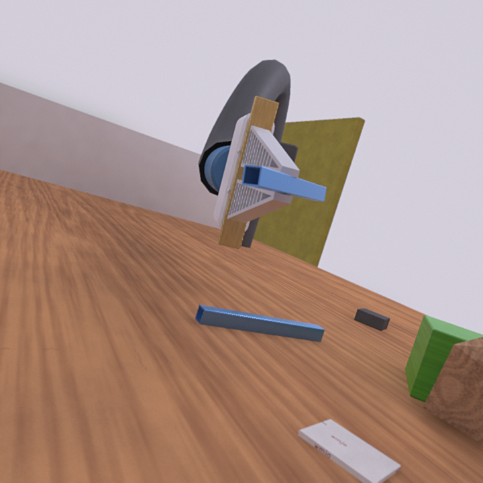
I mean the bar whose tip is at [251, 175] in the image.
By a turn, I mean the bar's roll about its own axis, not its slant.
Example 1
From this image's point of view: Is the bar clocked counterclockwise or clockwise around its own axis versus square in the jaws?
counterclockwise

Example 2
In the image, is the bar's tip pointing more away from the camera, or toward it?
toward
